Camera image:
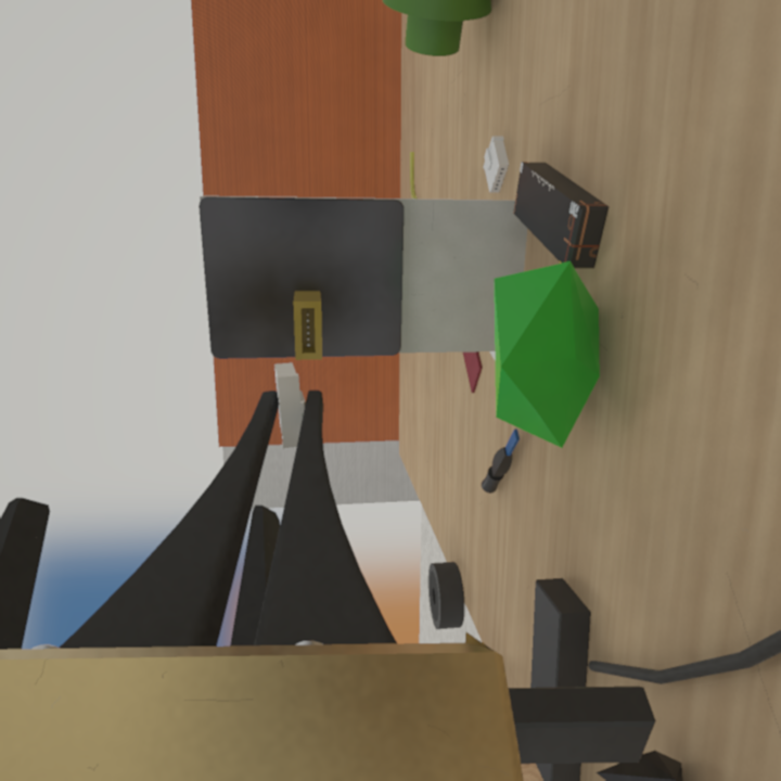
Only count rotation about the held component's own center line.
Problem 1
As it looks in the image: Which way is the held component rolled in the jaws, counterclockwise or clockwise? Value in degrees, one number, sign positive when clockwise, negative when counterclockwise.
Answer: -0.6
